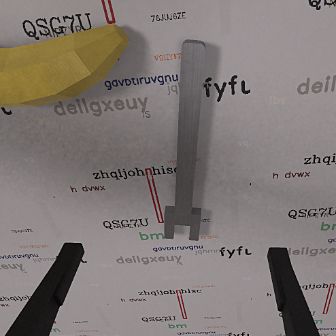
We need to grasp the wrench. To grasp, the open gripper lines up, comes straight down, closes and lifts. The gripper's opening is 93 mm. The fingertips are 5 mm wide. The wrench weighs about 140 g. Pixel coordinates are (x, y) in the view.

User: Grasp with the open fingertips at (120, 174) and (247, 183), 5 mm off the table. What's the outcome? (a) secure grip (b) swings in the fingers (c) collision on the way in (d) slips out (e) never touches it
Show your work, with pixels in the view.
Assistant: Way in: clear.
The fingers overlap it by 3 mm from their tips.
Width at the pads: 12 mm
Once gripped, the pads press on it head-on.
Weight: about 140 g
Center of mass: (185, 168), 9 mm horizontally from the middle of where it's gripped
The pads can hold that.
Answer: a
